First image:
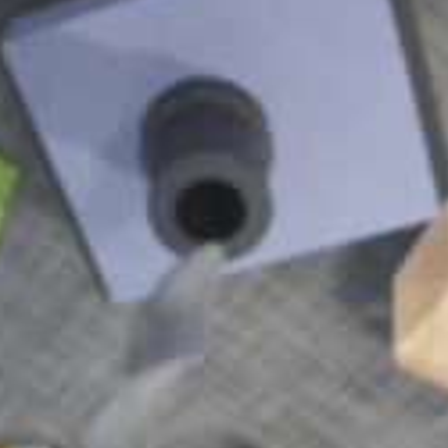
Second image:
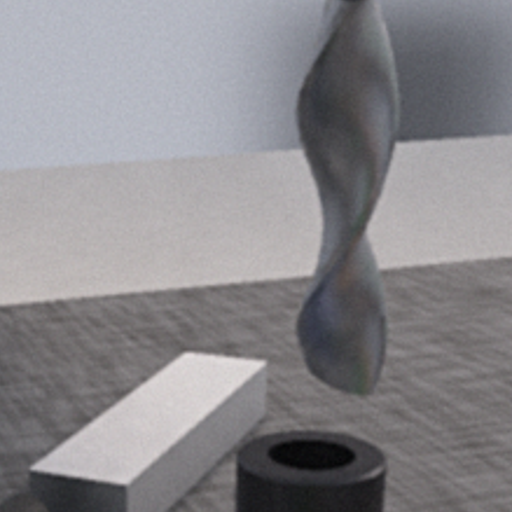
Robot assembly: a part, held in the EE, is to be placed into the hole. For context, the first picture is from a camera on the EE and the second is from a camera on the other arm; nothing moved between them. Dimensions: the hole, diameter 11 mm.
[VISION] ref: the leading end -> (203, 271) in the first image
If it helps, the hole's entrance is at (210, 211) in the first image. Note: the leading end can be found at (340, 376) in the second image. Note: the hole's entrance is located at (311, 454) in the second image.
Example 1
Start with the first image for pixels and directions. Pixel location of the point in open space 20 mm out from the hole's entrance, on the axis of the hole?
(214, 279)
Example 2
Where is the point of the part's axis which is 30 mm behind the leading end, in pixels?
(135, 415)
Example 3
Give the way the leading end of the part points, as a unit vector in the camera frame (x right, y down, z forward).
[0.33, -0.65, 0.68]
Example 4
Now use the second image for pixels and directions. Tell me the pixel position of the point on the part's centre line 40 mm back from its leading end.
(348, 47)
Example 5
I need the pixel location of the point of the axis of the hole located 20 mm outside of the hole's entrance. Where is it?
(318, 296)
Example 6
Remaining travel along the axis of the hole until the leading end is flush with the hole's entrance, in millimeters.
11.1 mm
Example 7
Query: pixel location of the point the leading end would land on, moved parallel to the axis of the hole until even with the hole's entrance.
(335, 463)
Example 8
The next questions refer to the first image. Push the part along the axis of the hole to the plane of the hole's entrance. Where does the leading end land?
(201, 234)
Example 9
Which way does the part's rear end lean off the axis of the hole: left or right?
Left
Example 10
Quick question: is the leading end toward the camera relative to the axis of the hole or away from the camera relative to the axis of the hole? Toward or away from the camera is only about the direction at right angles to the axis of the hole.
Away
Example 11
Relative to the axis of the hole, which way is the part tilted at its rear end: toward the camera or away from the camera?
Away
